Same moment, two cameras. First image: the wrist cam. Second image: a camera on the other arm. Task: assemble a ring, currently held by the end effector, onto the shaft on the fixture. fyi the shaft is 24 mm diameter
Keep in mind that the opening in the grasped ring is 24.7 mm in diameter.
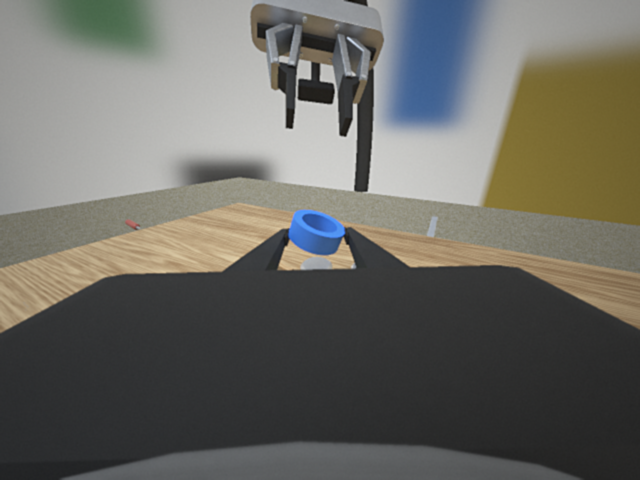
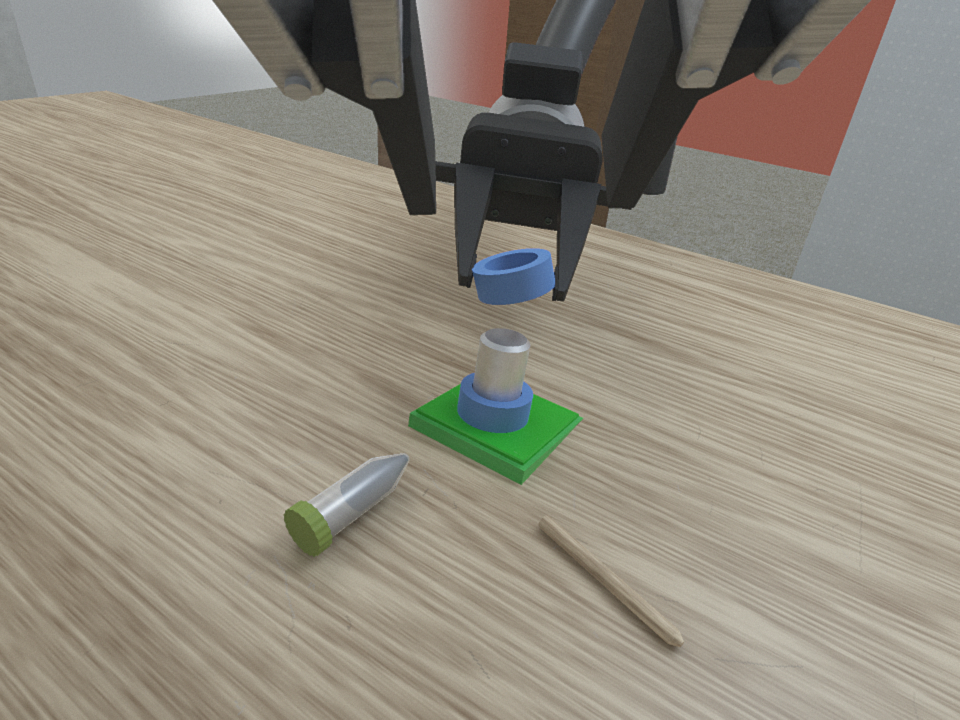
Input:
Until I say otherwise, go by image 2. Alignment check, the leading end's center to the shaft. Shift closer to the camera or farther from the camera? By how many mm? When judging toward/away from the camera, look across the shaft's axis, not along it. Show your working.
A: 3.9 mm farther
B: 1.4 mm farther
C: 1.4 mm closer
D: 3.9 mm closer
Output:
Image 2: leading end at (516, 290), shaft at (506, 337)
Image 1: leading end at (313, 240), shaft at (316, 263)
Let g be the gap along the axis, d the offset away from image 2's camera, and s the offset to the right in image 2
s ≈ 1.1 mm
In image 2 it looks 22.0 mm out along the axis: 0.91 g + 0.41 d = 22.0
In image 1 it looks 16.4 mm out along the axis: 0.83 g - 0.56 d + 0.02 s = 16.4
Solving: g = 22.4 mm, d = 3.9 mm
=> D
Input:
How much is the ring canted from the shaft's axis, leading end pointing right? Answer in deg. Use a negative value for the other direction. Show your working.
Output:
Leading end at (516, 290)
10 mm back along its center line: (512, 269)
If it were straight, that would be at (520, 269)
The difference has a component of 7.6 px left
At about 2.21 px/mm, that's 7.6 / 2.21 = 3.4 mm
Its back end leans asin(3.4 / 10) = 20° that way, so its leading end points right
=> +20
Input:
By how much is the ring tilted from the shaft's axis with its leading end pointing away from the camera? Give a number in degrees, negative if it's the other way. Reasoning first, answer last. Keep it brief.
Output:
If it were straight, the ring would be seen about 71° from end-on
It's seen about 72° from end-on
Its back end leans 72 - 71 = 1° farther from the camera, so its leading end points closer to the camera
=> -1
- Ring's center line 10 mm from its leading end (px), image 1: (318, 227)
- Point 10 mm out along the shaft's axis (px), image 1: (315, 252)
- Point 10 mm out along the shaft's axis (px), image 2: (509, 317)
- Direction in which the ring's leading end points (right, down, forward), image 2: [0.21, 0.89, 0.40]
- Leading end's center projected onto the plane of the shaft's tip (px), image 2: (508, 334)
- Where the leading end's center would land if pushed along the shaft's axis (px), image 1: (314, 266)
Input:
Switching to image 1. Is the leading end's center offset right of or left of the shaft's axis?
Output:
Left
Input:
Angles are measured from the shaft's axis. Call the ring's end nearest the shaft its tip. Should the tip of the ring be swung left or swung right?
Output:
It should be swung right.
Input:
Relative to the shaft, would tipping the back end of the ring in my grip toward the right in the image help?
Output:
No
